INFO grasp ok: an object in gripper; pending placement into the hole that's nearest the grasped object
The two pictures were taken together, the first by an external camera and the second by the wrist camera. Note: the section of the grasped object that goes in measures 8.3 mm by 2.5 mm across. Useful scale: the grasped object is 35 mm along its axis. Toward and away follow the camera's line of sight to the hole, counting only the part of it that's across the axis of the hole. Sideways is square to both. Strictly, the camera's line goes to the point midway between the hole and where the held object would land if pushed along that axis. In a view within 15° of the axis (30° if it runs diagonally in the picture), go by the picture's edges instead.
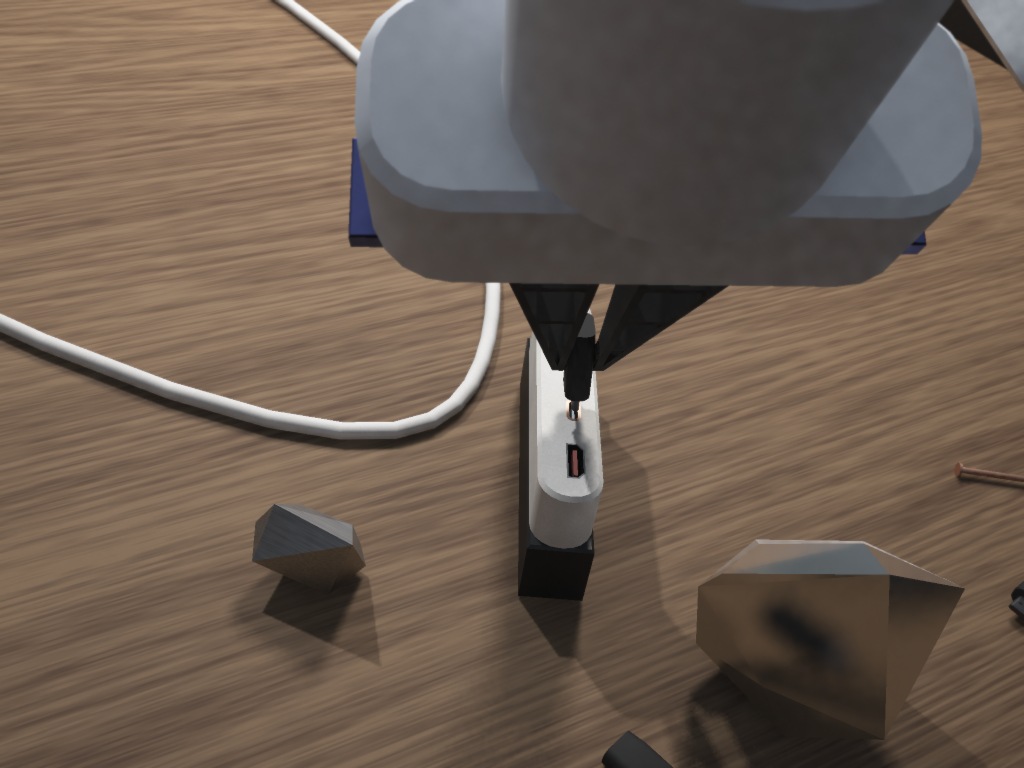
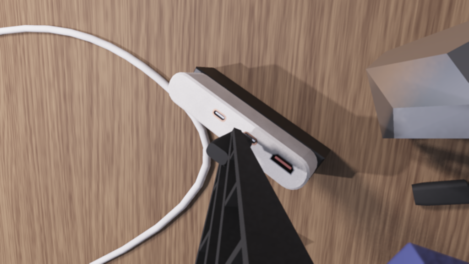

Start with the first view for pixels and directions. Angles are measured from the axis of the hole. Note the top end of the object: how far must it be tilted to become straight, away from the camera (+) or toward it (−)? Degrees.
2°
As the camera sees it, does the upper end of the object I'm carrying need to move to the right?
Yes
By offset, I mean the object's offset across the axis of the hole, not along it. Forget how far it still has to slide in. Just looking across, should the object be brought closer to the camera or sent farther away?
closer
